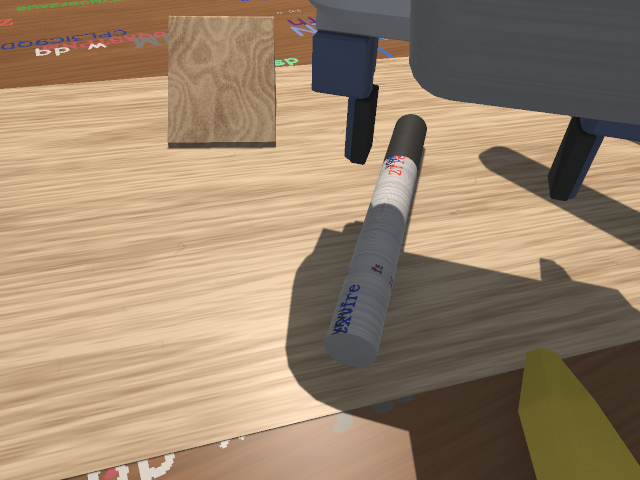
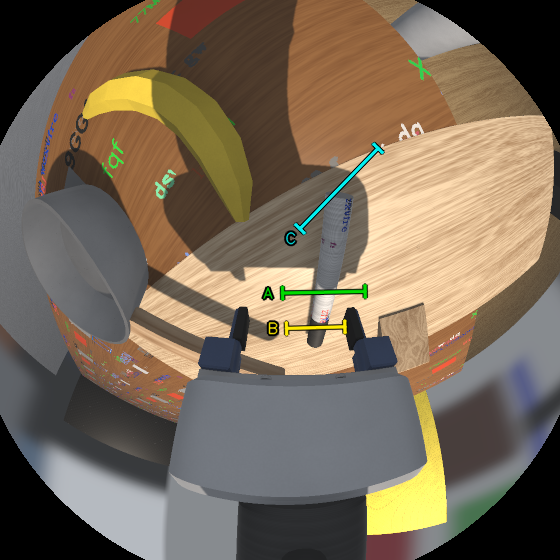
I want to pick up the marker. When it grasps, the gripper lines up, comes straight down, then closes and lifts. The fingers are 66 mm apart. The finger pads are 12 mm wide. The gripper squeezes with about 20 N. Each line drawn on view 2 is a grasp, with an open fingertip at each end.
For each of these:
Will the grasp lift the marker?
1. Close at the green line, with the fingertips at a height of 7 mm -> Yes
